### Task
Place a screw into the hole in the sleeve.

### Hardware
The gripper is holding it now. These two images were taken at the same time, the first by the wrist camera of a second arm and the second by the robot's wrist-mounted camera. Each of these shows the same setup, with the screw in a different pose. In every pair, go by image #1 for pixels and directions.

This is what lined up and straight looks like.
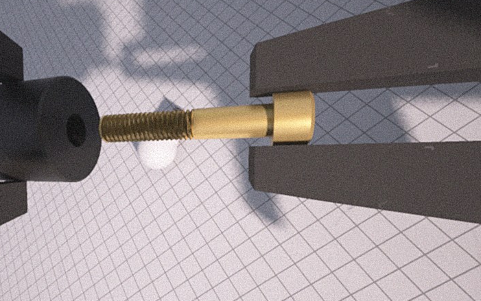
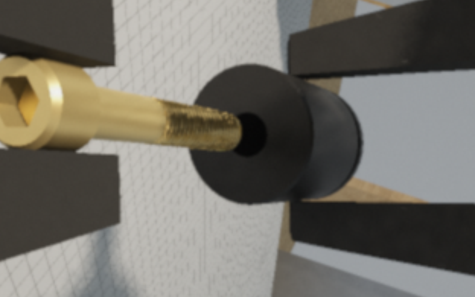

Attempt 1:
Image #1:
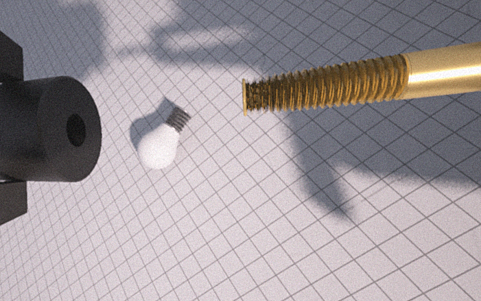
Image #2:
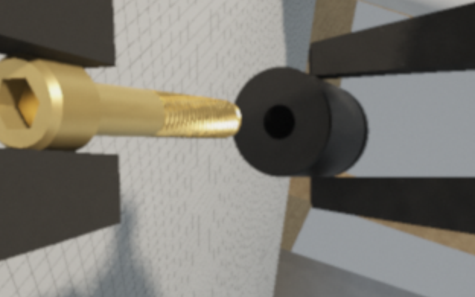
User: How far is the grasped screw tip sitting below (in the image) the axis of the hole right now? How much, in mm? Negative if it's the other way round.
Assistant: -3.3
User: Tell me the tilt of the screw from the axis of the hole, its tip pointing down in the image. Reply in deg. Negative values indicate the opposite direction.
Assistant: 3

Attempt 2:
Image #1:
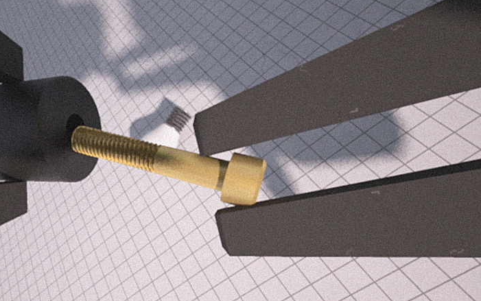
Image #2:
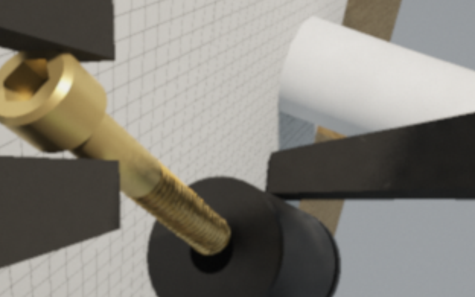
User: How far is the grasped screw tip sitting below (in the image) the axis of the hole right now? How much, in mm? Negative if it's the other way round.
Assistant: 1.5
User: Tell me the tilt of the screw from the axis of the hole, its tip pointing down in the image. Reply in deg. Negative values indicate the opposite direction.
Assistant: -14

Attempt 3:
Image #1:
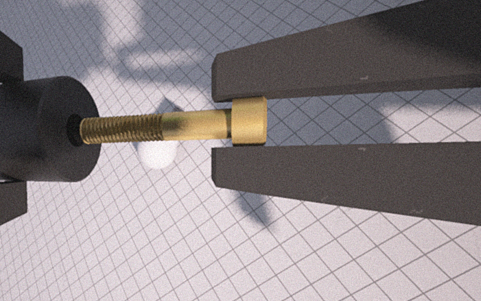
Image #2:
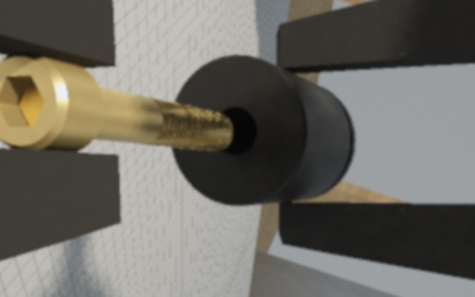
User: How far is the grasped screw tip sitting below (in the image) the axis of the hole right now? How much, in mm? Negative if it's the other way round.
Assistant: 0.2
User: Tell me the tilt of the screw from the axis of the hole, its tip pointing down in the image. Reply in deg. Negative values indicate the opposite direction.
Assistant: 0

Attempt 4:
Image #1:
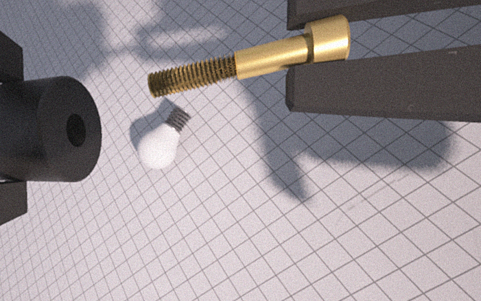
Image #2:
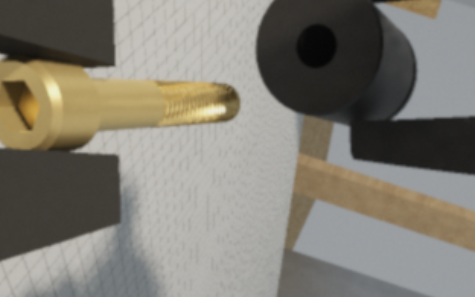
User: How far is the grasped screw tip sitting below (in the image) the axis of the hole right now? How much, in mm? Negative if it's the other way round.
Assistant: -7.1
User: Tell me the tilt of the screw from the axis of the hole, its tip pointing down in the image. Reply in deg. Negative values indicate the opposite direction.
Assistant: 7

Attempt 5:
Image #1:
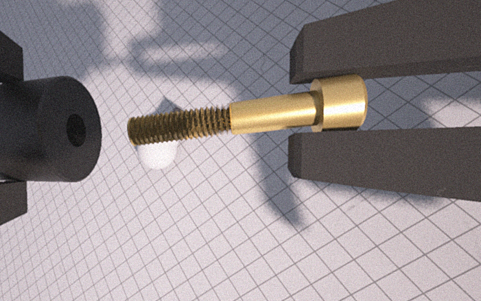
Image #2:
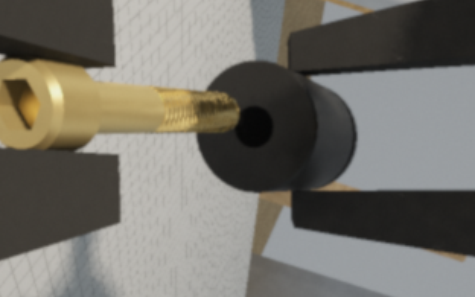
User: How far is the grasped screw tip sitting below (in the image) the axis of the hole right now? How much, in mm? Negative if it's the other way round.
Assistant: 0.7
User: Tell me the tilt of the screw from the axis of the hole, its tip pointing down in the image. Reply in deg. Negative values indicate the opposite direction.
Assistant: 4
